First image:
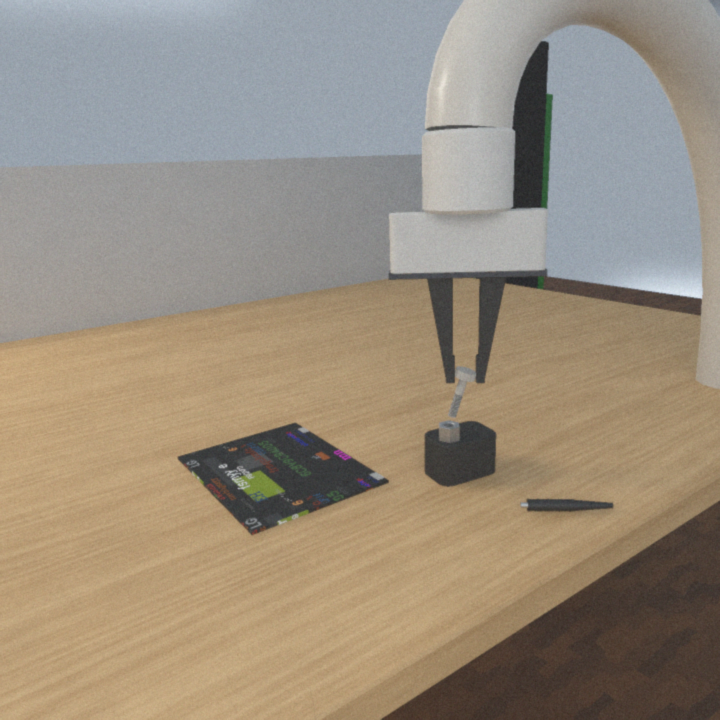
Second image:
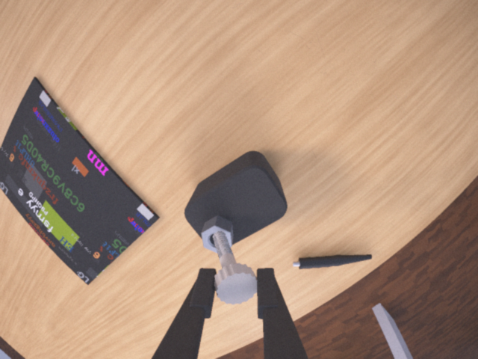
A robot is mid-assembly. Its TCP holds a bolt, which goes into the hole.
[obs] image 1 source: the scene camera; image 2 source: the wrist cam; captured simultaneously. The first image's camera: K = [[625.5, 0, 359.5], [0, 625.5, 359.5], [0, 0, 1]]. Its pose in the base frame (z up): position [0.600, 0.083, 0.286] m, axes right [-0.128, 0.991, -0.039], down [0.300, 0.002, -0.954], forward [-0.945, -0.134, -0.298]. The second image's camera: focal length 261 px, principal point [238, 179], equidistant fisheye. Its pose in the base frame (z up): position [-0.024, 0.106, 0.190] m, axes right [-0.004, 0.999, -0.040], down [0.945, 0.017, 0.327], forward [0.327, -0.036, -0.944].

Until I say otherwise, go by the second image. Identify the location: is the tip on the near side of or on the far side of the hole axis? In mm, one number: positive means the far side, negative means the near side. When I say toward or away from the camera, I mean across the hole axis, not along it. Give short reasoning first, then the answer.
The second image: tip at [219, 236], hole at [216, 240]
The first image: tip at [451, 416], hole at [449, 424]
Let g be the gap along the axis, d the offset away from the second image's camera, and s the offset to the right in the second image
s ≈ 1.1 mm
In the second image it looks -2.6 mm out along the axis: 0.55 g + 0.84 d - 0.01 s = -2.6
In the first image it looks 7.8 mm out along the axis: 0.92 g - 0.39 d - 0.08 s = 7.8
Solving: g = 5.7 mm, d = -6.8 mm
Final answer: -6.8
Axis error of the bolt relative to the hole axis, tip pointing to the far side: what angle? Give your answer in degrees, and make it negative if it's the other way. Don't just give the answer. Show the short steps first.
Tip at [219, 236]
30 mm back along its center line: [230, 267]
If it were straight, that would be at [212, 268]
The difference has a component of 2.8 px to the near side
At about 1.57 px/mm, that's 2.8 / 1.57 = 1.8 mm
Its tail end leans asin(1.8 / 30) = 3° that way, so its tip points to the far side
Final answer: 3
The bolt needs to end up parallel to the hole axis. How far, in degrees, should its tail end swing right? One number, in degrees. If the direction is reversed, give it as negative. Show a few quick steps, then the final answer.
Tip at [219, 236]
30 mm back along its center line: [230, 267]
If it were straight, that would be at [212, 268]
The difference has a component of 16.6 px right
At about 2.06 px/mm, that's 16.6 / 2.06 = 8.1 mm
Its tail end leans asin(8.1 / 30) = 16° that way, so its tip points left
Final answer: -16
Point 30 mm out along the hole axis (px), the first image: [449, 393]
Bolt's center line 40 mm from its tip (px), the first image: [464, 376]
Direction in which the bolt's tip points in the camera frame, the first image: [-0.24, 0.92, 0.32]
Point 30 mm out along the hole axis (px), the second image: [210, 271]
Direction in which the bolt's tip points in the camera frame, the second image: [-0.24, -0.32, 0.92]
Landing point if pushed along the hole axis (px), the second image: [220, 231]
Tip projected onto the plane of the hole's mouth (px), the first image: [451, 421]
